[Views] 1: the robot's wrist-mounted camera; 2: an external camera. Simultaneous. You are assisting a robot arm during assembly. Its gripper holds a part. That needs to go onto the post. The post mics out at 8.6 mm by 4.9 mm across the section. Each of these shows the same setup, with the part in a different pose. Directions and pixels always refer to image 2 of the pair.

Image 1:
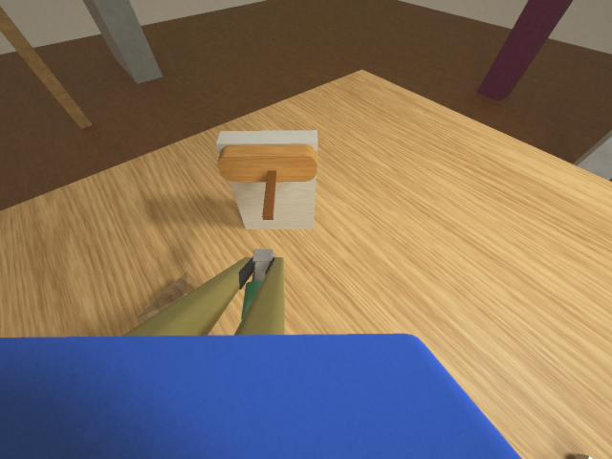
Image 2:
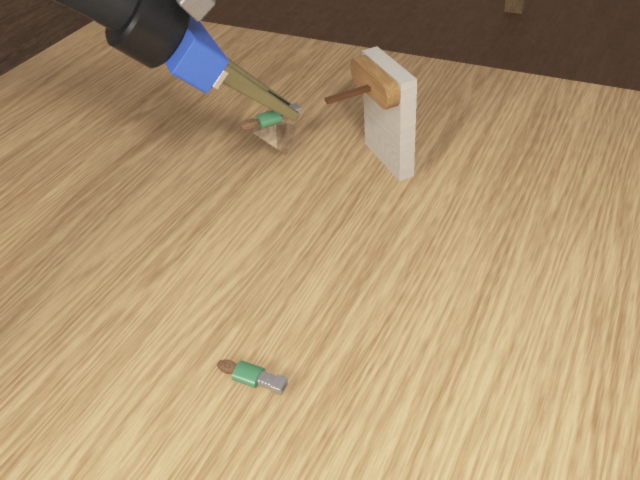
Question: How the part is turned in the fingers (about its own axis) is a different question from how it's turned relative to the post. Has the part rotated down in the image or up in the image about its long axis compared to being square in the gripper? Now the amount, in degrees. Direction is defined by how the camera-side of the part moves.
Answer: 0°

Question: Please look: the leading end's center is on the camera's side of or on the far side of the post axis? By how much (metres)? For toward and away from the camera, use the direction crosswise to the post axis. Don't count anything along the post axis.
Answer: 0.0000 m

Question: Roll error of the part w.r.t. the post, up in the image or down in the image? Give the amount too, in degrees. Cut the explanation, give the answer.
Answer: 0°
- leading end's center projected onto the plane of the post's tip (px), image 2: (326, 101)
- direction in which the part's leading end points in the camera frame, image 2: [0.91, -0.33, 0.24]
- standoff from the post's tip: 0.0327 m

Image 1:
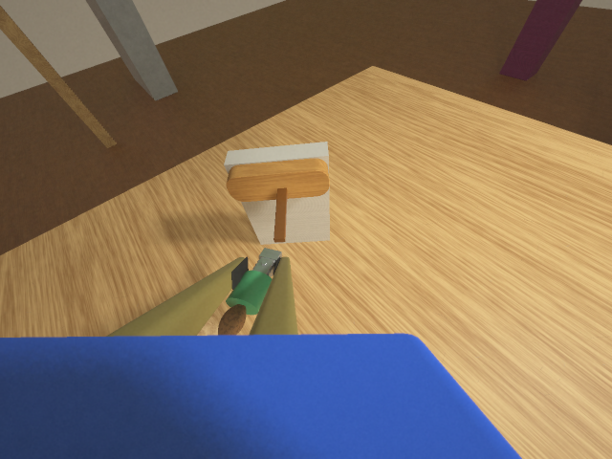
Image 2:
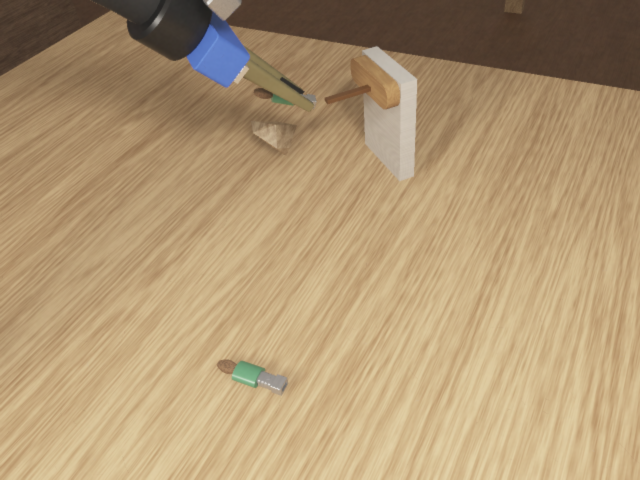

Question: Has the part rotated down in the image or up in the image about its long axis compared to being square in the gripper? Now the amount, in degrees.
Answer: down, 3°

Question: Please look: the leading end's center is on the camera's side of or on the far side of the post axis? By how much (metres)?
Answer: far side, 0.0033 m

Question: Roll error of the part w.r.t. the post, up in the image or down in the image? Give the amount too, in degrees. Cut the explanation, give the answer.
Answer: down, 5°
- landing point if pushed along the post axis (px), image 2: (324, 99)
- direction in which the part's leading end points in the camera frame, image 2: [0.96, 0.10, 0.27]
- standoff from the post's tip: 0.0124 m
